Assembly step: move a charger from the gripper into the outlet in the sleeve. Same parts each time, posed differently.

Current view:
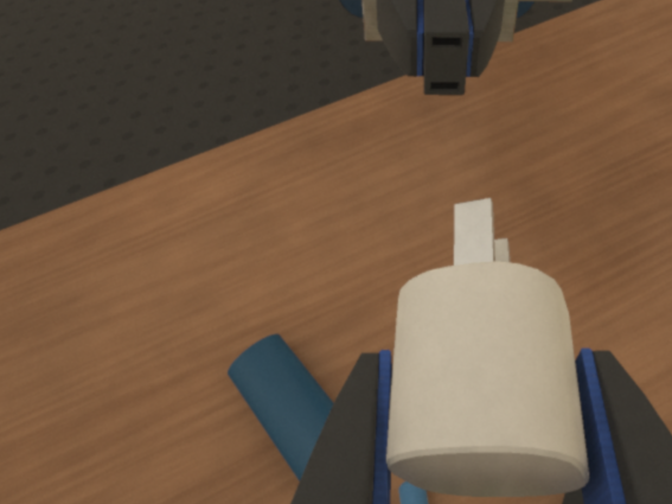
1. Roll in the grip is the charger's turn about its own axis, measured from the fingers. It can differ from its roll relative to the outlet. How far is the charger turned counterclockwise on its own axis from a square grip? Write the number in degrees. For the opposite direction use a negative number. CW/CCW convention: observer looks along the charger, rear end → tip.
20.1
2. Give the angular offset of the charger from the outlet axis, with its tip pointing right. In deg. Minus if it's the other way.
3.8
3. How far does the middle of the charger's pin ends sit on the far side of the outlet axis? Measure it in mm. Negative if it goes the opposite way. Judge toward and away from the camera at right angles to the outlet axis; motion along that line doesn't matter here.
-1.7
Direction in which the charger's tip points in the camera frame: [0.03, -0.80, 0.61]

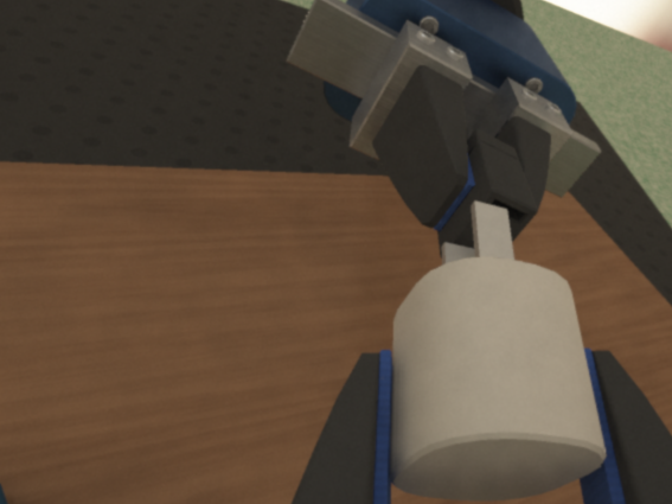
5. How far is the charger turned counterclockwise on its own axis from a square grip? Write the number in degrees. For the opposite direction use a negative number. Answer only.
-21.2
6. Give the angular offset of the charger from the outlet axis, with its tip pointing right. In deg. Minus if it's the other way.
5.5
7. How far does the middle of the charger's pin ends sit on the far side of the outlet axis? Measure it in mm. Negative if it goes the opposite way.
-5.0
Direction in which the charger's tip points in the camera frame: [-0.02, -0.75, 0.66]

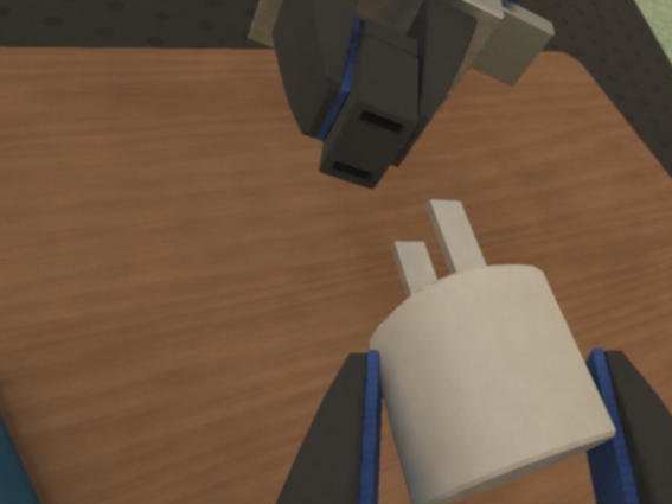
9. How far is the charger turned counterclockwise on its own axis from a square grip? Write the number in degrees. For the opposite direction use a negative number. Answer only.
-29.5
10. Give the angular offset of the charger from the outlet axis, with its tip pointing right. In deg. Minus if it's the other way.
-17.3
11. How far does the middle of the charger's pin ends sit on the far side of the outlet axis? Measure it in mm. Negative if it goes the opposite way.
9.3
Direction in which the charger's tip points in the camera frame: [-0.31, -0.81, 0.50]

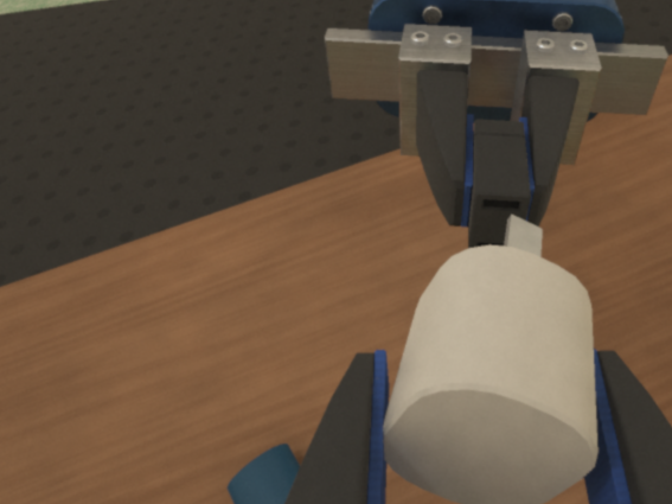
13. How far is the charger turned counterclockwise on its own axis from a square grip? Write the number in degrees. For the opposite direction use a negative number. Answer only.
-22.4
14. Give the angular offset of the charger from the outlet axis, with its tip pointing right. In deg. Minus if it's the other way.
7.0
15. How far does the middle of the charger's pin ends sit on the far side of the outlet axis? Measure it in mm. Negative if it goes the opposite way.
-2.8
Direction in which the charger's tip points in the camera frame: [0.19, -0.60, 0.78]

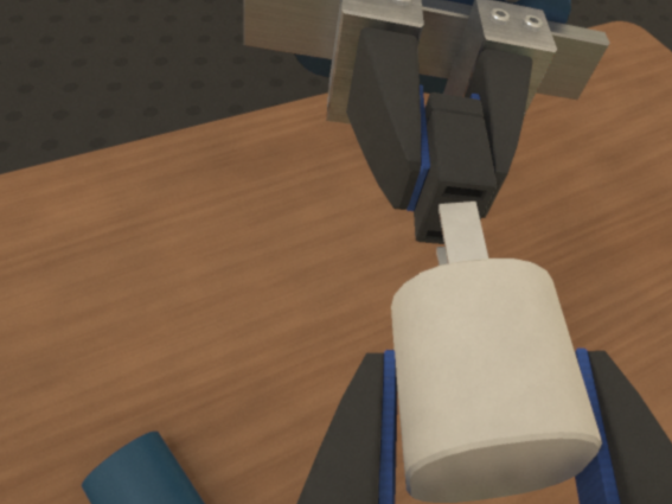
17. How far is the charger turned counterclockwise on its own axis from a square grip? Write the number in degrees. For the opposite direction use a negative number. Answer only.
-0.1
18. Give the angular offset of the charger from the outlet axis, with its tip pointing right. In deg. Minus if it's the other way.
-3.0
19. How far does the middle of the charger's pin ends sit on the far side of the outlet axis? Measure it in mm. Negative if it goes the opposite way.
-0.2
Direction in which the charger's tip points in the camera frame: [-0.13, -0.76, 0.64]

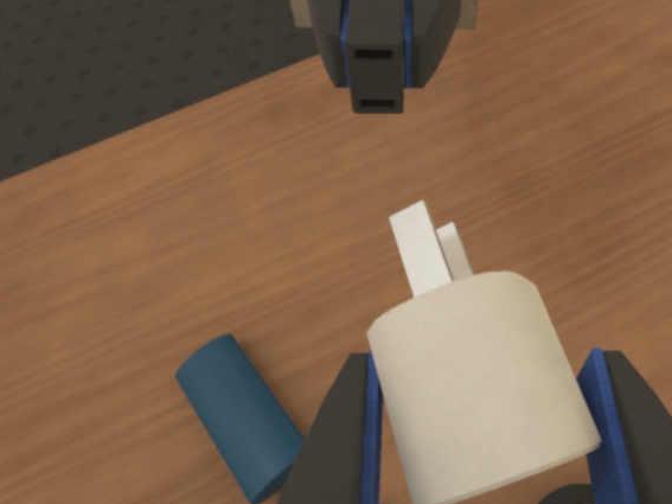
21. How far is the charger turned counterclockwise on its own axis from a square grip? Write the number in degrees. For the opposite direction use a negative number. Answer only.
26.8
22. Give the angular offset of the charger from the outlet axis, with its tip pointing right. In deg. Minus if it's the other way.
-17.4
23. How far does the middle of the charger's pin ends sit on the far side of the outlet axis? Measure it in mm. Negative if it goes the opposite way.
2.9
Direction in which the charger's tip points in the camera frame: [-0.31, -0.84, 0.44]

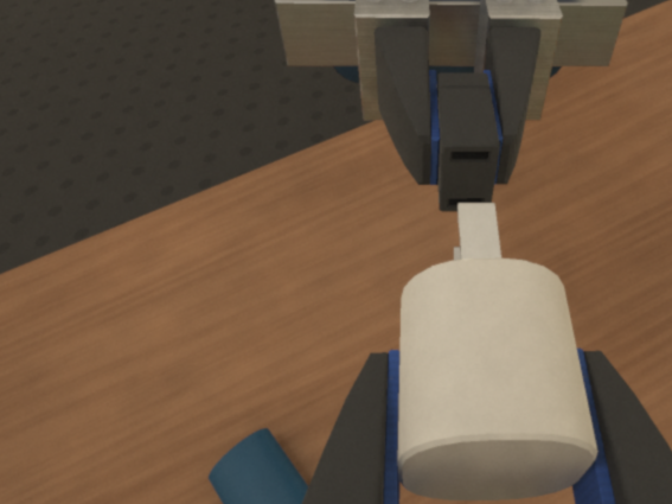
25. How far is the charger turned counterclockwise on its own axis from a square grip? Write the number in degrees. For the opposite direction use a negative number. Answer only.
0.1
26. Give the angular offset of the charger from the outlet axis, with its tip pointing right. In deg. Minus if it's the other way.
1.0
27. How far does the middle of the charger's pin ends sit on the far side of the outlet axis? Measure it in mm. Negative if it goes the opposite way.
0.0
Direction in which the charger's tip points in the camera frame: [-0.02, -0.75, 0.66]

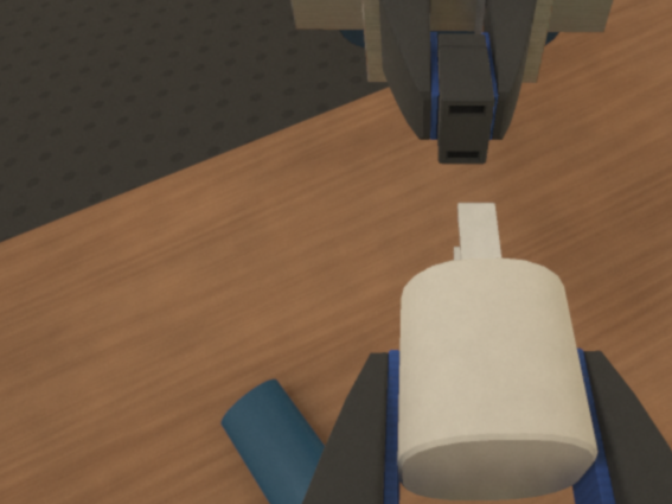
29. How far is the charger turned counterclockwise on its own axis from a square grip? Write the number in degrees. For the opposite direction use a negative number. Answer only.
0.0
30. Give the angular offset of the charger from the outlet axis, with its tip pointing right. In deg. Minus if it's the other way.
0.0
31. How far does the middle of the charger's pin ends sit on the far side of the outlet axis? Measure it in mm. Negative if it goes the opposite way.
0.0
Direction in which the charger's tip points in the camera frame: [-0.02, -0.75, 0.66]
